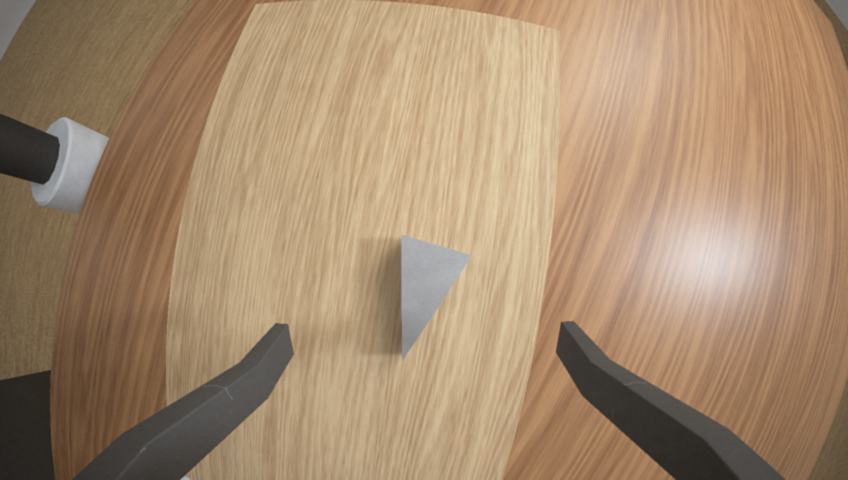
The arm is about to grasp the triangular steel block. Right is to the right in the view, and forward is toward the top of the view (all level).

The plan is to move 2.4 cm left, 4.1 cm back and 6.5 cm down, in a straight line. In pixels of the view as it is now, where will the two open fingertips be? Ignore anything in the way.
[297, 381] and [476, 386]

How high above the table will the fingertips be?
-0.4 cm

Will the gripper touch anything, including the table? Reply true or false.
true

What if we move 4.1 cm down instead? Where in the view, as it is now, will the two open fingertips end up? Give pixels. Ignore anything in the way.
[319, 325] and [529, 324]

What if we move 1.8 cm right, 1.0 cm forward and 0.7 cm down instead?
[336, 316] and [590, 310]
